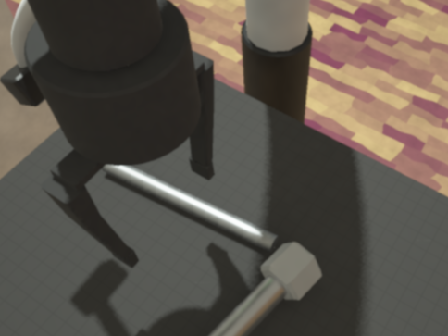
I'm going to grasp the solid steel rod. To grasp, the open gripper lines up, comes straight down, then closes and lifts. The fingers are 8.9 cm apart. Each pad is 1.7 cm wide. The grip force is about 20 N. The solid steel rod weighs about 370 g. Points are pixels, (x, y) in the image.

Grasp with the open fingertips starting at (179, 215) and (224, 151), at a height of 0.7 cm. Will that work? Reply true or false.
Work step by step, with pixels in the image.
Way in: clear.
The fingers overlap it by 1.1 cm from their tips.
Width at the pads: 1.7 cm
Once gripped, the pads press on it head-on.
Weight: about 370 g
Center of mass: (187, 202), 0.1 cm horizontally from the middle of where it's gripped
The pads can hold that.
Answer: true
